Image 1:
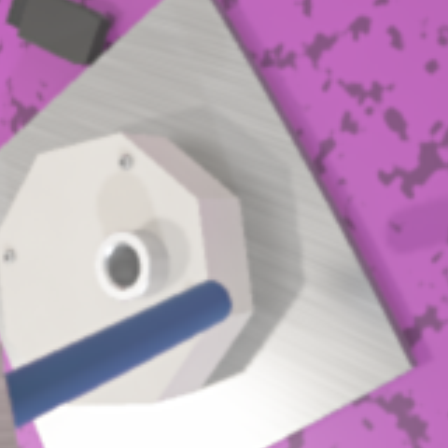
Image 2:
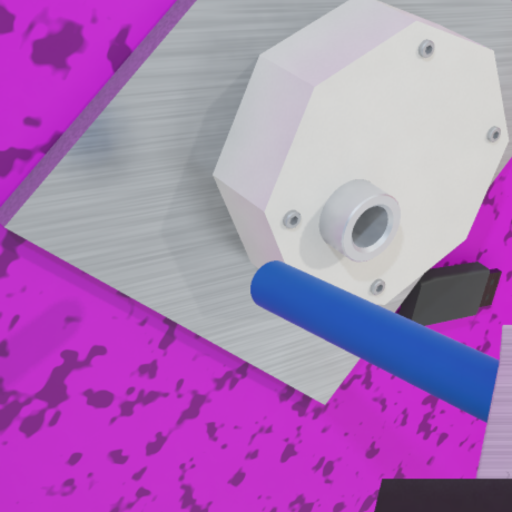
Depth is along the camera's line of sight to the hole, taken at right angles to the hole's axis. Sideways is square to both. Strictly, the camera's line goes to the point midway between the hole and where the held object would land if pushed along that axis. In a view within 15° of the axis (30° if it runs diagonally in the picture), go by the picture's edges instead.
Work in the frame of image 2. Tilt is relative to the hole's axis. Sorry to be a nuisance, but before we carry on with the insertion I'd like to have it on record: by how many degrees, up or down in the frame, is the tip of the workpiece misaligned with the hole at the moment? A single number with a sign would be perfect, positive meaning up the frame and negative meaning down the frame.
-8°
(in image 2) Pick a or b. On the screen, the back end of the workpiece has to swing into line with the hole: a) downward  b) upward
a
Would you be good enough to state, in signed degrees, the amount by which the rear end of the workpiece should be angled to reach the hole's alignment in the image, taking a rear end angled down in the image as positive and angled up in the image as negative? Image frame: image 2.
+8°
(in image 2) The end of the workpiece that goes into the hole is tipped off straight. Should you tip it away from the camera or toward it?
toward
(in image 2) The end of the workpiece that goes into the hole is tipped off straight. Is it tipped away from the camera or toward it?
away
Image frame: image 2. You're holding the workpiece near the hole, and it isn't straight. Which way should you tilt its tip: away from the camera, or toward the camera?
toward
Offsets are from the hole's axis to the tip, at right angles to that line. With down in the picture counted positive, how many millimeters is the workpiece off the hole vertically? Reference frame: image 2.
25 mm
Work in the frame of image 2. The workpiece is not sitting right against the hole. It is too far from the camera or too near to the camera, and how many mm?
Too near to the camera, by 25 mm.
